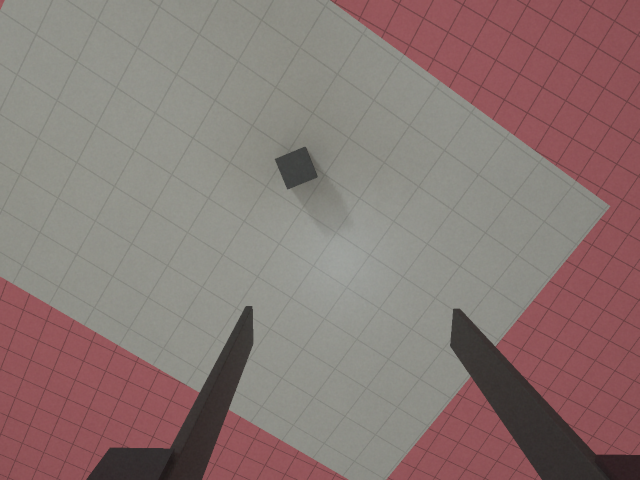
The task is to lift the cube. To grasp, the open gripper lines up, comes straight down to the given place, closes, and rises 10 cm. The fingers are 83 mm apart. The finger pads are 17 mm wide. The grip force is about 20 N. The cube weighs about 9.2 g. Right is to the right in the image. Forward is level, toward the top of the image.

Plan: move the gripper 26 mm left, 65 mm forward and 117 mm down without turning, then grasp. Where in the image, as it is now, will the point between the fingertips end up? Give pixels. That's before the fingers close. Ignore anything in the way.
(303, 165)

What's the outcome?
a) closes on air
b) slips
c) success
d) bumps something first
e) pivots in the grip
c

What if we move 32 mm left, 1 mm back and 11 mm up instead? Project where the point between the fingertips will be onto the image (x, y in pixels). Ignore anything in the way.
(271, 339)

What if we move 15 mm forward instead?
(352, 291)

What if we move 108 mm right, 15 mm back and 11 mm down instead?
(588, 348)

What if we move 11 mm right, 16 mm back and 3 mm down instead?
(376, 356)
